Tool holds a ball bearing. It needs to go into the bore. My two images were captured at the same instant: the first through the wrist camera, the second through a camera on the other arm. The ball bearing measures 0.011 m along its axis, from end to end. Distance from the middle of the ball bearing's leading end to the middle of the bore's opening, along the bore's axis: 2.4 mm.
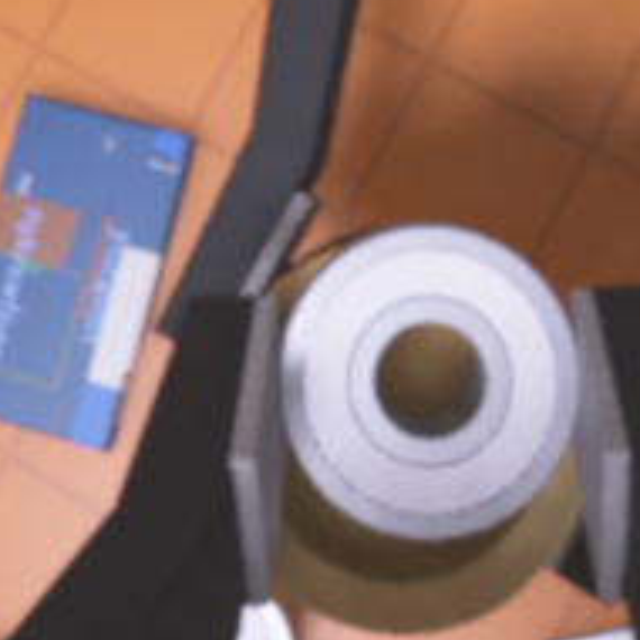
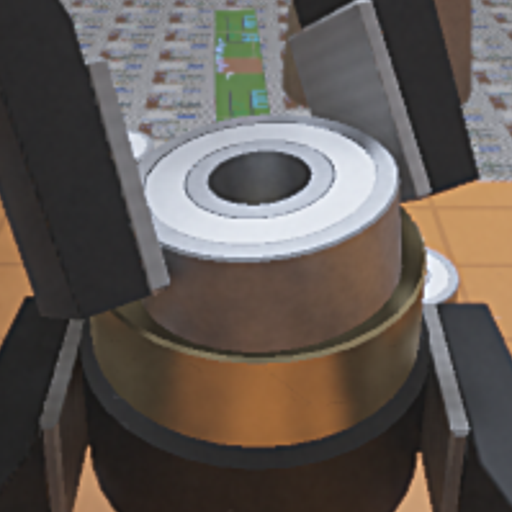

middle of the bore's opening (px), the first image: [399, 429]
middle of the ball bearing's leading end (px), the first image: [422, 362]
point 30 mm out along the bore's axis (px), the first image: [393, 478]
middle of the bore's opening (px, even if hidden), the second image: [256, 238]
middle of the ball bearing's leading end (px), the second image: [267, 260]
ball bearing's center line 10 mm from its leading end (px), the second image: [259, 181]
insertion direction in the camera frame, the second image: [-0.01, 0.90, 0.44]
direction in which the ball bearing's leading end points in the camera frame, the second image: [0.09, 0.91, 0.40]
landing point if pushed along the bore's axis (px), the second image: [267, 278]
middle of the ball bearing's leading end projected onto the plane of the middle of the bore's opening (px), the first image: [422, 360]
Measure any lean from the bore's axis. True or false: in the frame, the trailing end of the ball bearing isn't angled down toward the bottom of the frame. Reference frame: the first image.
False
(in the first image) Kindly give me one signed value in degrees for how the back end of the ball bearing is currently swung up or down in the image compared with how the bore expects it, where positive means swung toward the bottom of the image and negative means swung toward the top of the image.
+4°
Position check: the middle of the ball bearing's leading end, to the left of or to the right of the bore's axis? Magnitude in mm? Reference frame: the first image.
right, 2.4 mm
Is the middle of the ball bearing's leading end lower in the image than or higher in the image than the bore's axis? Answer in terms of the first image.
higher
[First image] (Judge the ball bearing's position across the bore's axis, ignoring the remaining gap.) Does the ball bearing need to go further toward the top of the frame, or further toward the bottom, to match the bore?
Further toward the bottom
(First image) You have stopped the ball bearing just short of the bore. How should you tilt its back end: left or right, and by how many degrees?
Left, 4°
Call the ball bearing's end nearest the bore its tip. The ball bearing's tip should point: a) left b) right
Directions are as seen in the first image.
b
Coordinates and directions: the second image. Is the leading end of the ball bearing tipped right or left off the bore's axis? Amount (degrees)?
right, 6 degrees
